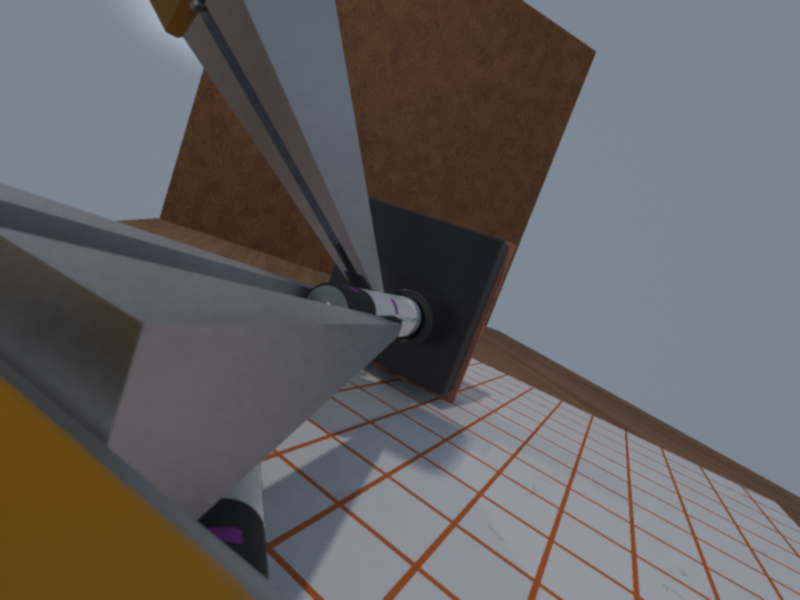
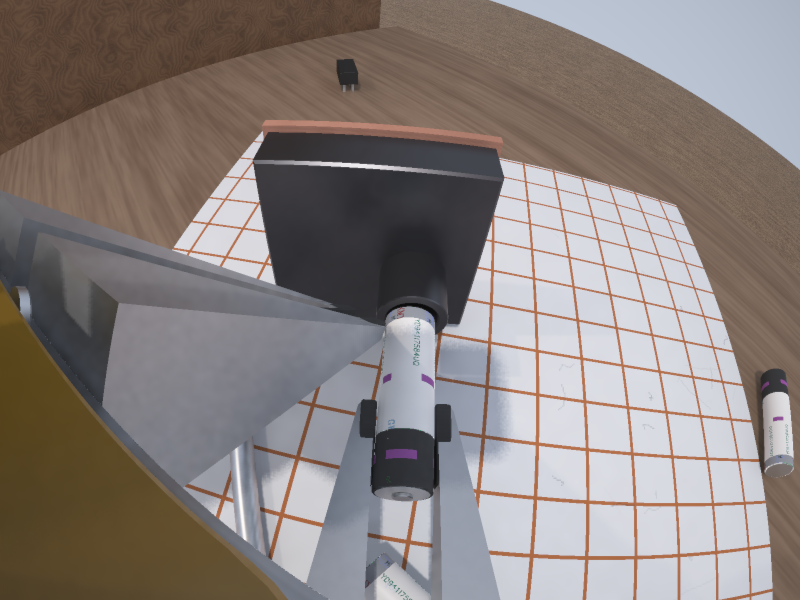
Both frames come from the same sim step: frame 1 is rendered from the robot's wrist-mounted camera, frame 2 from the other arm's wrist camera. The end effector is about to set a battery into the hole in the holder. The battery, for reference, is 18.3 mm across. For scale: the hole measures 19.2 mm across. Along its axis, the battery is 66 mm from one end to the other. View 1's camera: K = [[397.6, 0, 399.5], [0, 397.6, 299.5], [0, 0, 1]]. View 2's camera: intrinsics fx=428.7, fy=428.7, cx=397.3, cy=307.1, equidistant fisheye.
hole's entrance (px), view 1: (404, 318)
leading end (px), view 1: (402, 316)
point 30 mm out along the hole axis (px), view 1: (376, 319)
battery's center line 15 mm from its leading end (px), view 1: (389, 315)
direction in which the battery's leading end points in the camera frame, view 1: [0.38, 0.06, 0.92]
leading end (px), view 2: (410, 321)
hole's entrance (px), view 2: (412, 320)
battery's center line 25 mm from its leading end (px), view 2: (407, 379)
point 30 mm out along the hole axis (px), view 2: (410, 391)
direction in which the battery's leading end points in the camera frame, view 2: [0.05, -0.76, 0.64]
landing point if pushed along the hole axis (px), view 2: (410, 318)
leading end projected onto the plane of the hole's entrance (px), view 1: (403, 316)
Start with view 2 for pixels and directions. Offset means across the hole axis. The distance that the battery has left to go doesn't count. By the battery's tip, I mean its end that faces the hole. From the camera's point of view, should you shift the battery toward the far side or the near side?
The far side
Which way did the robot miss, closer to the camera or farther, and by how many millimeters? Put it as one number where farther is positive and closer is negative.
-0.8 mm
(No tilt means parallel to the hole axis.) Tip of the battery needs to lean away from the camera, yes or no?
No
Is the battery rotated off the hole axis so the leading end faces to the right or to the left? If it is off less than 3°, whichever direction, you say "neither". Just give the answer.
neither
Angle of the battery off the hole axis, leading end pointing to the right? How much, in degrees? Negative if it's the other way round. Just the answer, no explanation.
+1
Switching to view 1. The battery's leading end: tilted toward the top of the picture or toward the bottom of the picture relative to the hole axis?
down
